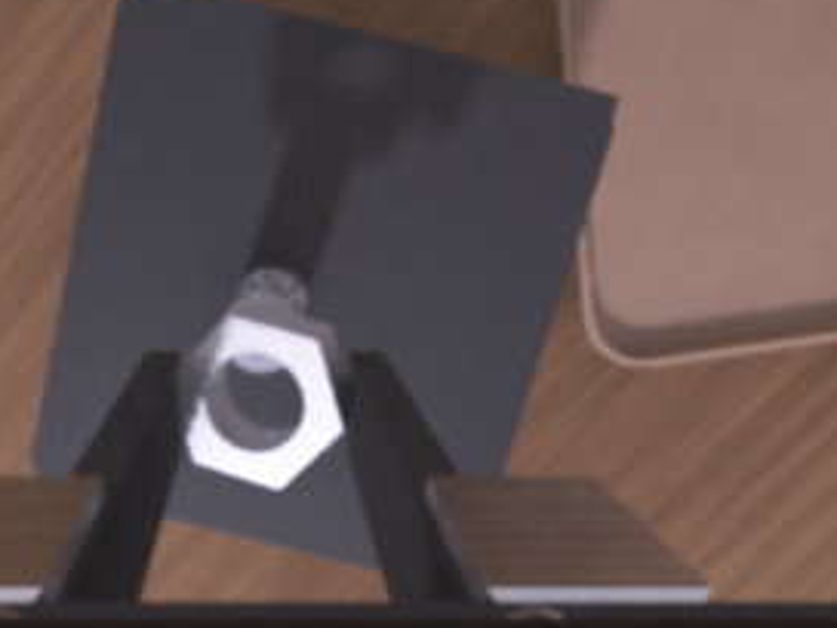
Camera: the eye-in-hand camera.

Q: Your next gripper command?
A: Tilt the held nut's rear end 11° to the right, pivoting on its leading end. Move the held nut 3 mm to the left and 6 mm toward the top of the picture. Then slide it straight on.
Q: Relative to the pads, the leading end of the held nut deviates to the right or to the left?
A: right
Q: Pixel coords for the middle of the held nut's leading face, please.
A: [273, 383]
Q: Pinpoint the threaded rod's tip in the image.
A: [262, 333]
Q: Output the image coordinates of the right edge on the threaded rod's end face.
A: [300, 334]
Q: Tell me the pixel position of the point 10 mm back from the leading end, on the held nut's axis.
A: [259, 397]
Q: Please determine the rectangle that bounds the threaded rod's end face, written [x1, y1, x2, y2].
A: [224, 296, 300, 370]
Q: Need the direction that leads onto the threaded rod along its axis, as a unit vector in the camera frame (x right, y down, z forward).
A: [0.04, -0.25, 0.97]
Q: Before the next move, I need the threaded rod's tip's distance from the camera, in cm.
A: 18.7 cm
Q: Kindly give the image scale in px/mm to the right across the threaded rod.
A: 5.2
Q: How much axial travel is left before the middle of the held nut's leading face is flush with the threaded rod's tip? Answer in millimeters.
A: Unclear from nearly end-on: probably 13 to 33 mm. A side view would help.
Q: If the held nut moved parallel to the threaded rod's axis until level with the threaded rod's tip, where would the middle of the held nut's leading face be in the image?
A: [277, 362]
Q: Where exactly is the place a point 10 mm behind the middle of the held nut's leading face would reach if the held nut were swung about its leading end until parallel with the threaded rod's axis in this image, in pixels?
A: [271, 396]
